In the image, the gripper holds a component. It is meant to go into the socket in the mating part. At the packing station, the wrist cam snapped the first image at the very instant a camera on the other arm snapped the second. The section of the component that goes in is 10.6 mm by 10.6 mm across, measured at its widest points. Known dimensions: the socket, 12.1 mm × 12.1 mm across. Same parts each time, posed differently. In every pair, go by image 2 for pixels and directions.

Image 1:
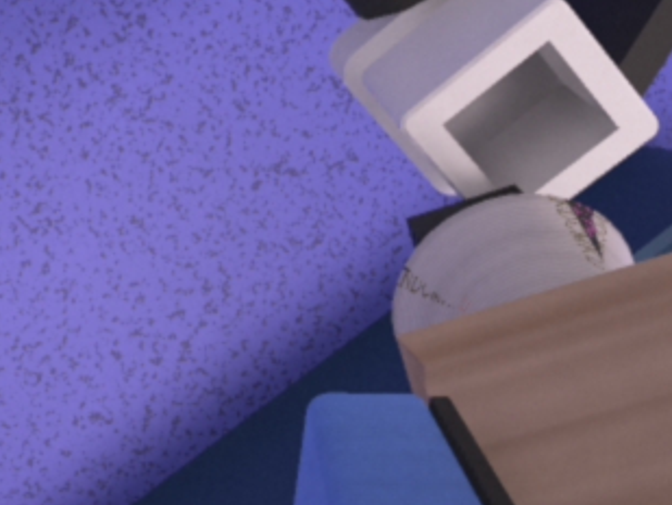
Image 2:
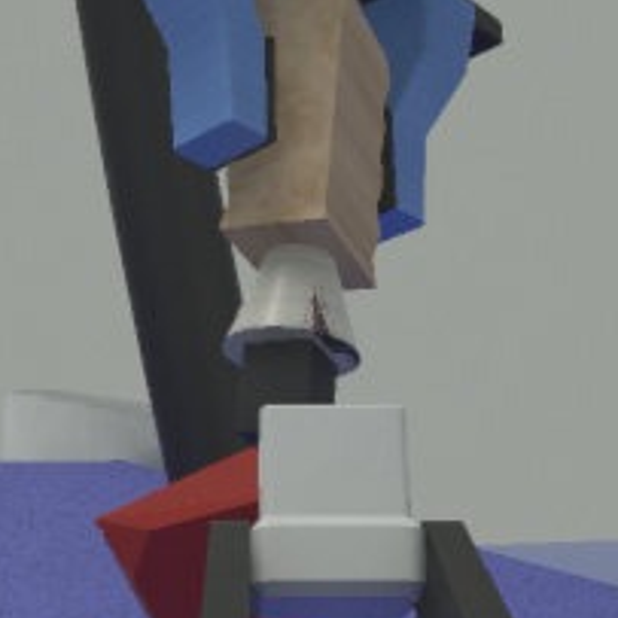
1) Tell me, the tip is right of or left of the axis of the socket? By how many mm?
left, 6.3 mm
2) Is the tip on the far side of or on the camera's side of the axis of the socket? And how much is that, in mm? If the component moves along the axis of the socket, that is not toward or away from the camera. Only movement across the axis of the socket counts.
far side, 11.1 mm
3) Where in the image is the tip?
[283, 442]
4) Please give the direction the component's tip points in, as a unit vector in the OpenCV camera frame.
[-0.10, 0.91, -0.41]

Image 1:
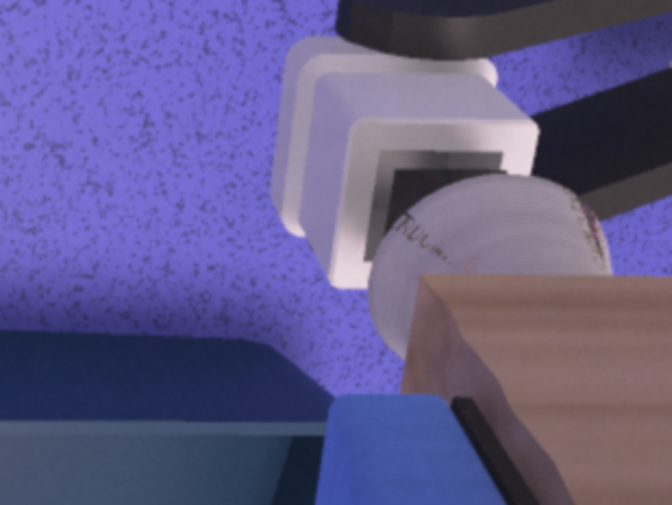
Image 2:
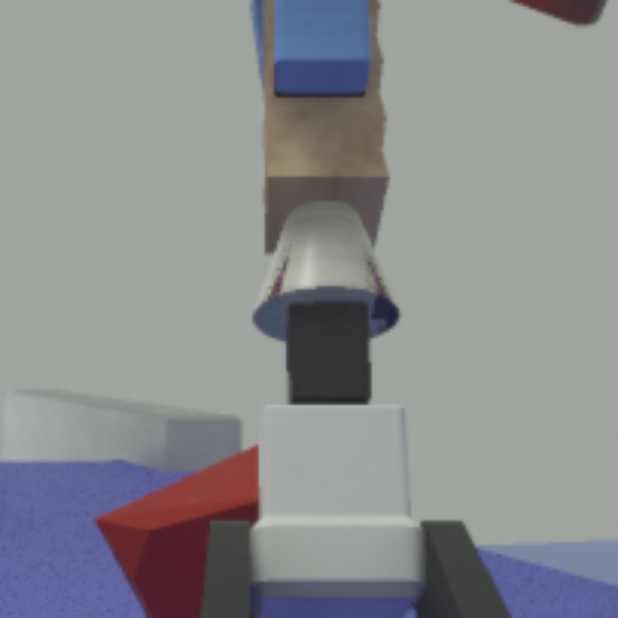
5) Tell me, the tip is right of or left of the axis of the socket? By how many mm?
0.0 mm
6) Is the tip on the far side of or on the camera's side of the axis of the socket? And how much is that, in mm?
0.0 mm
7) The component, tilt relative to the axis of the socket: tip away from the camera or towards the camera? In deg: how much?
0°
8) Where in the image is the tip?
[328, 410]
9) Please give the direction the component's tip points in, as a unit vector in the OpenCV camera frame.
[0.00, 0.91, -0.41]

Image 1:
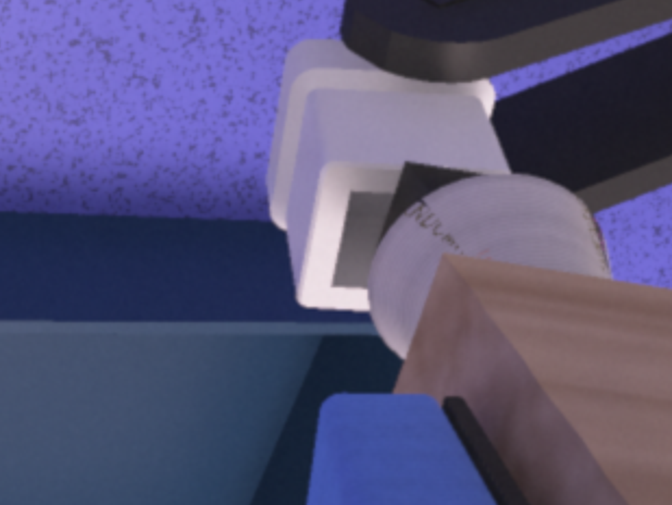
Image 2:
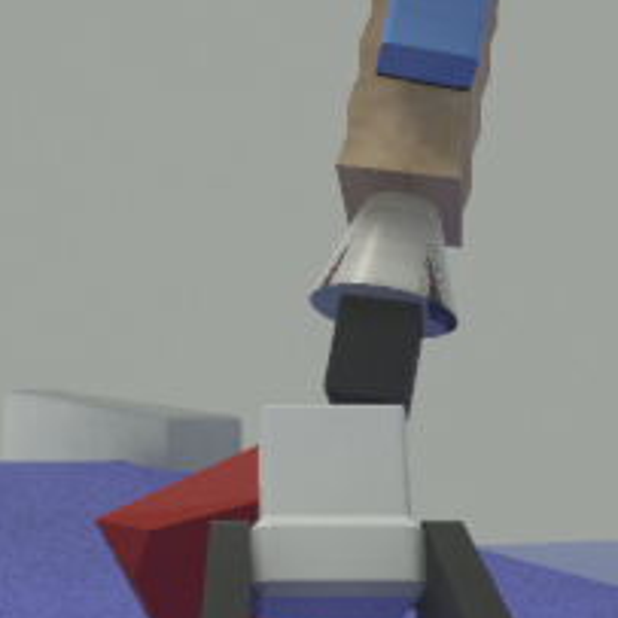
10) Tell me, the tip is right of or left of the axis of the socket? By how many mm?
right, 5.0 mm
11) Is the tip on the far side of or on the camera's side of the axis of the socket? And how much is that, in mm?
camera's side, 2.0 mm
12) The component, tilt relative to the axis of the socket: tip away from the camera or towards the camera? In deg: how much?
away, 5°
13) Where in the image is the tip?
[366, 407]
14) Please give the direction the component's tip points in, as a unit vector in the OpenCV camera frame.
[-0.20, 0.93, -0.31]
